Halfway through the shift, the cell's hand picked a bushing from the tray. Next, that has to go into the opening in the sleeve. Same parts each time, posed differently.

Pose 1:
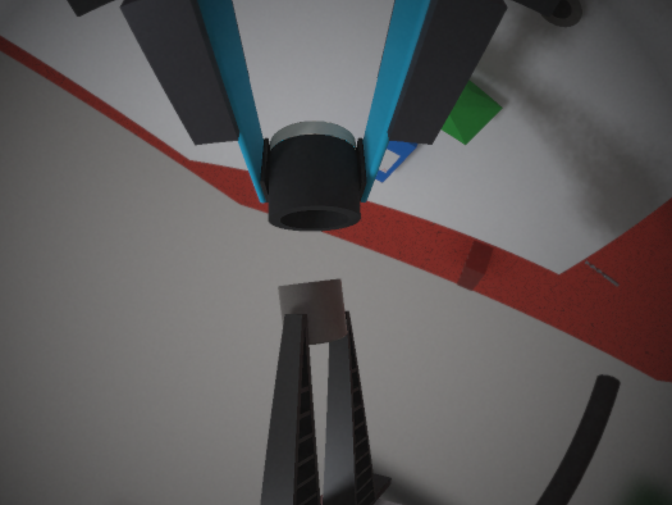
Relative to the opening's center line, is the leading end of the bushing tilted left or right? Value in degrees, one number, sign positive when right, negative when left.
-6
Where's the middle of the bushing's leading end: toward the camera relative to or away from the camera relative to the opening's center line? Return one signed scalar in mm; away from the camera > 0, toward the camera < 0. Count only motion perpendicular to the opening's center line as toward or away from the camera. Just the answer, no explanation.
+2
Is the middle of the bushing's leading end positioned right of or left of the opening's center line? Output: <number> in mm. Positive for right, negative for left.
-2
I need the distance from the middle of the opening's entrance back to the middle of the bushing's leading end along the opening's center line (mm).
24 mm

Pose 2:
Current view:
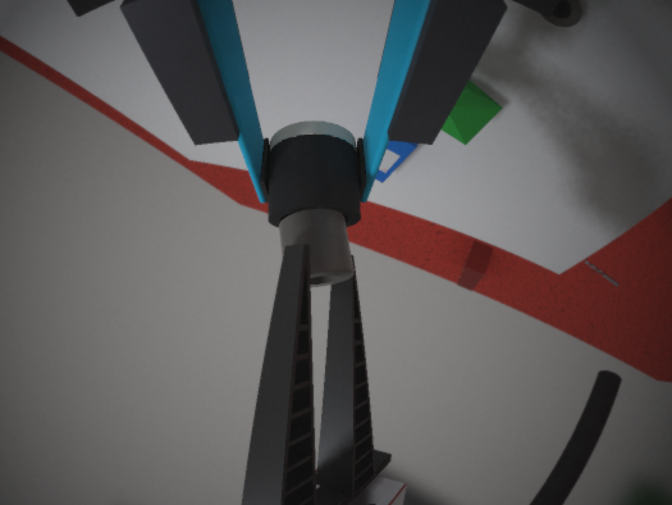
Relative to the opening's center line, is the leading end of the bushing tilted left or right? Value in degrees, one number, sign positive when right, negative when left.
-6
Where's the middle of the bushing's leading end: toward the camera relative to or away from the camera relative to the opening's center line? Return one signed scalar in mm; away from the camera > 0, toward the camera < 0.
-4
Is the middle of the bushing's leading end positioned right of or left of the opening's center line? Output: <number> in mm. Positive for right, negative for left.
-1
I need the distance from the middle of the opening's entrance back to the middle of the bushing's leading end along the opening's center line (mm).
2 mm

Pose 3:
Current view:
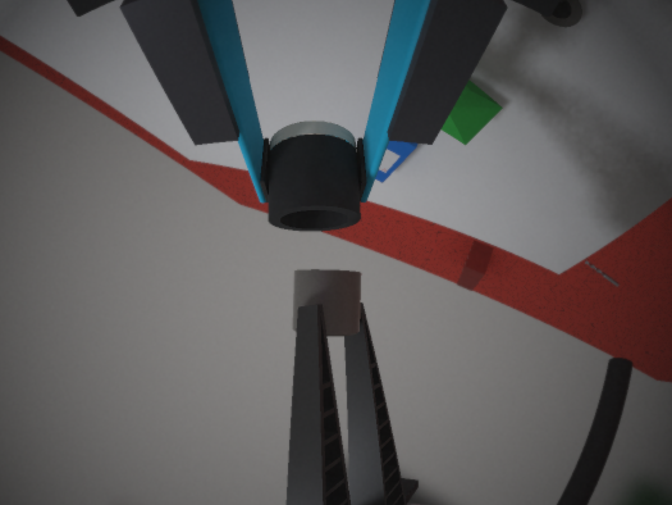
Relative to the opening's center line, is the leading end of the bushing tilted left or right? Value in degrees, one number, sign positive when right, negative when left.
+3
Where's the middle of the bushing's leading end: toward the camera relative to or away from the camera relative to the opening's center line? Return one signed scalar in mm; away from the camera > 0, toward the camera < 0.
-3
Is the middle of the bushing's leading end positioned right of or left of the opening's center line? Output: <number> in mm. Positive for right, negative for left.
+5
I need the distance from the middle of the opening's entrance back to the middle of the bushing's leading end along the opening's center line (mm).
21 mm

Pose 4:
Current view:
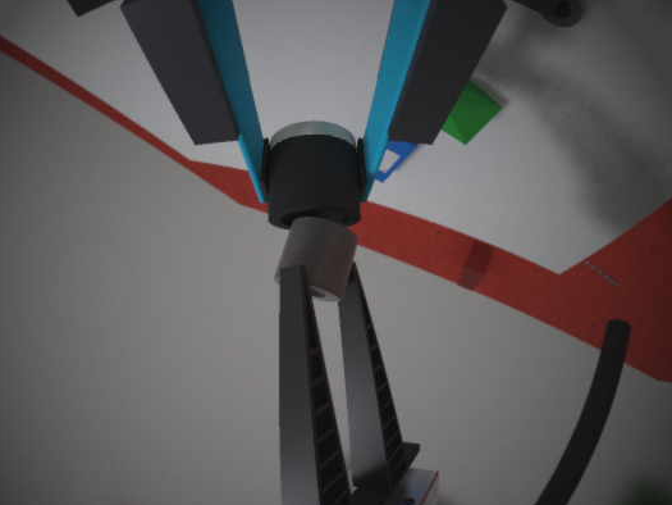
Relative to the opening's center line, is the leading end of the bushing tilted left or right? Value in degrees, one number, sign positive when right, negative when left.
+17
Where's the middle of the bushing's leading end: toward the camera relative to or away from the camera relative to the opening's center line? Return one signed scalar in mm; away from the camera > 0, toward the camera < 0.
-7
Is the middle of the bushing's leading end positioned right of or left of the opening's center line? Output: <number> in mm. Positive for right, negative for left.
+4
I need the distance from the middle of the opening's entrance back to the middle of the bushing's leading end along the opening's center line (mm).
7 mm

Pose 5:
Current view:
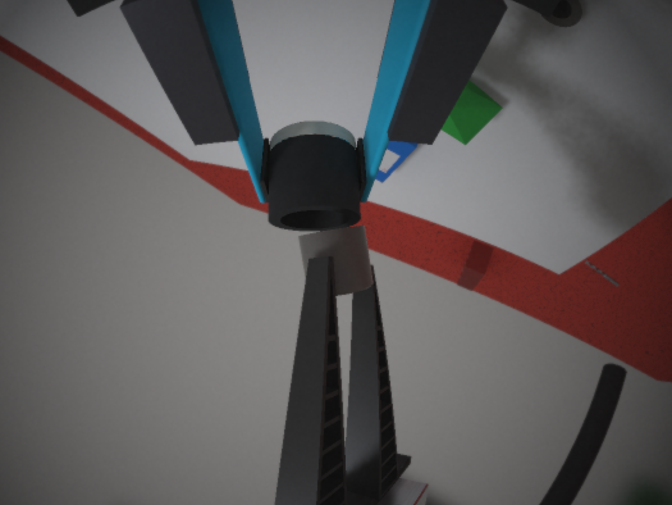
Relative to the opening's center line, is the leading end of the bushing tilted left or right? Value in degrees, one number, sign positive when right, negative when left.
-8
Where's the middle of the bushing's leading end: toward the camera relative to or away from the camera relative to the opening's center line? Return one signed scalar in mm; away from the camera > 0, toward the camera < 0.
-6
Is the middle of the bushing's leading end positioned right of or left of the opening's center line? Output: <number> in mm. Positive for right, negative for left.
+6
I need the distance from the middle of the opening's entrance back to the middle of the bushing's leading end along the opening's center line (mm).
6 mm

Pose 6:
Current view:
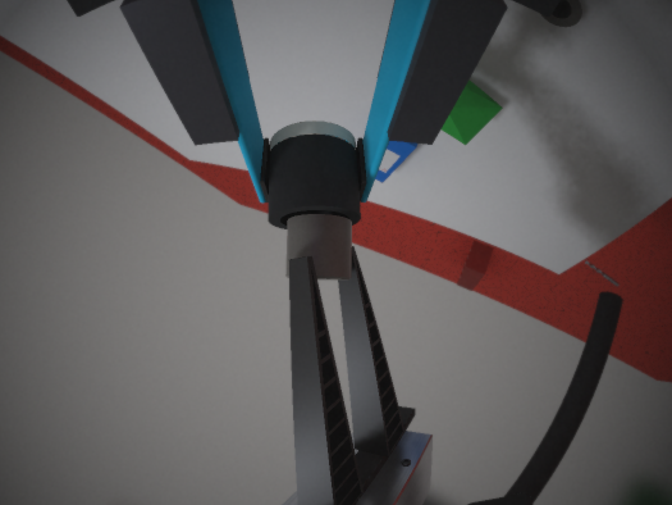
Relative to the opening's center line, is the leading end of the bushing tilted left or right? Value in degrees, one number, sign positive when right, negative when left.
+3
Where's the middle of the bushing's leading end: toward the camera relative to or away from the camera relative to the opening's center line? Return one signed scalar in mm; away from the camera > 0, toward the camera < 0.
-1
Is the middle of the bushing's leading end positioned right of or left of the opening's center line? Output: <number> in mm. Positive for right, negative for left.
+2
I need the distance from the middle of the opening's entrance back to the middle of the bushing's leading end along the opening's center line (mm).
1 mm

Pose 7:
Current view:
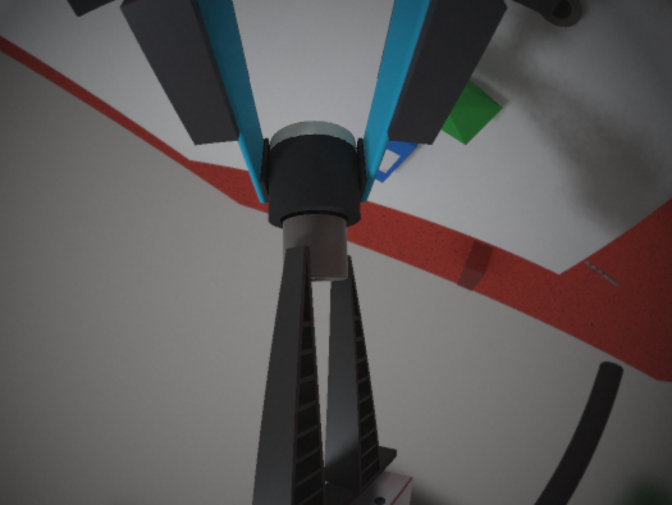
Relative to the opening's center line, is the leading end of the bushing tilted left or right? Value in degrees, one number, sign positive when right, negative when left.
0
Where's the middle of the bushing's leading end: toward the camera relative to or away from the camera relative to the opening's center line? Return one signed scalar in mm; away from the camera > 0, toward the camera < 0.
0
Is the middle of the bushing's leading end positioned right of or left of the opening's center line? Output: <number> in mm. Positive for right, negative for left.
0
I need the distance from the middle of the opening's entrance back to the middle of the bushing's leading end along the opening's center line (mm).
1 mm

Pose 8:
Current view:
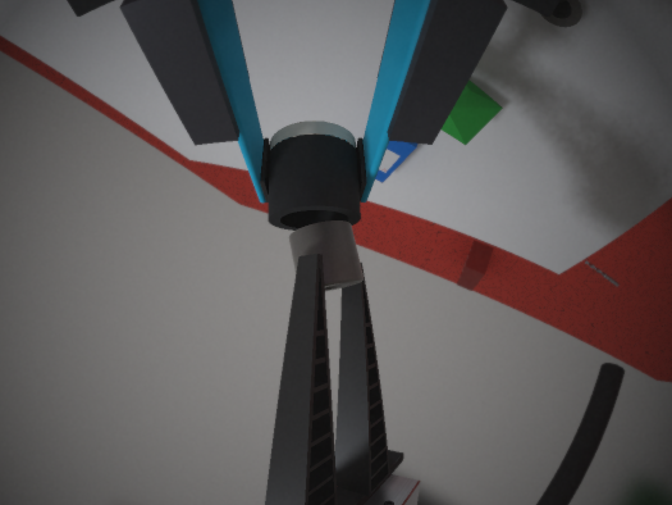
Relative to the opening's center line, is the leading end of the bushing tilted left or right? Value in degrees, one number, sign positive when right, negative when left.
-10
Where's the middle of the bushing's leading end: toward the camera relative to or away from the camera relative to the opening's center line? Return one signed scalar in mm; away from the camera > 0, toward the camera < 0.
0
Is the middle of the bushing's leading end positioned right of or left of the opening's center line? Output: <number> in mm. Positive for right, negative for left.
+2
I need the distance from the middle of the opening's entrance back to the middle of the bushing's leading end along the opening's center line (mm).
5 mm
